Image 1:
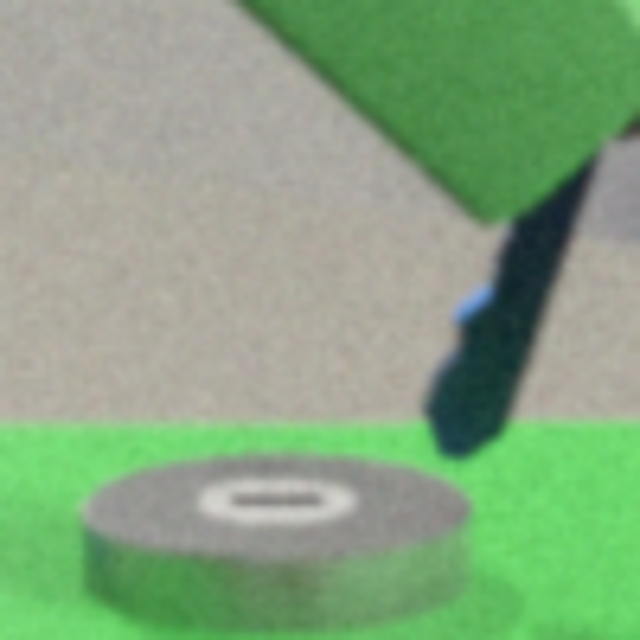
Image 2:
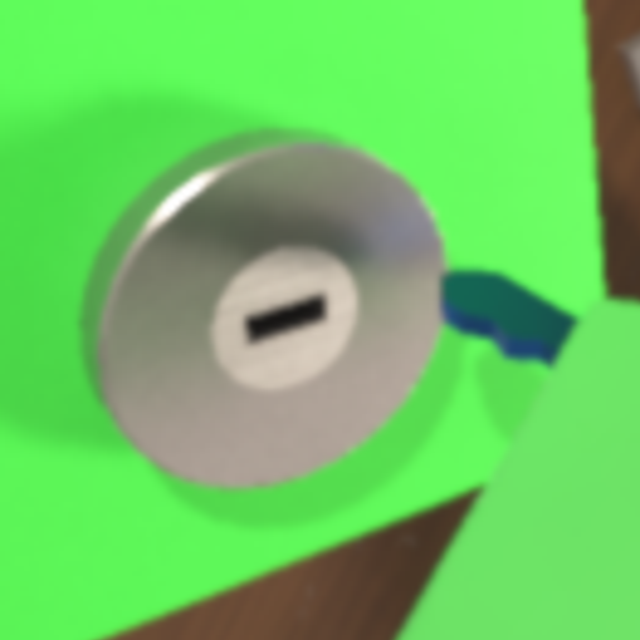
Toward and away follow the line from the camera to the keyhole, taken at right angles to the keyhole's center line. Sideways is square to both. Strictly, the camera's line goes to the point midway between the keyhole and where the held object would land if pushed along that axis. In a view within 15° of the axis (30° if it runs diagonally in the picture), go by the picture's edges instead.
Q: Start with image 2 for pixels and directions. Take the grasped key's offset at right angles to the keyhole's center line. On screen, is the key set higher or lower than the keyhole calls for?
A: higher
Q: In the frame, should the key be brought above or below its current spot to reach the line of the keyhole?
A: Below
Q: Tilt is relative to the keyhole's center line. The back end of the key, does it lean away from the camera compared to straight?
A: Yes
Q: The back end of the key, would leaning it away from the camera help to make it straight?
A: No
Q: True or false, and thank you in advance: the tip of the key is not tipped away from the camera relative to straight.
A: True
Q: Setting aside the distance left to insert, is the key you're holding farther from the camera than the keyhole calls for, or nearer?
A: Farther
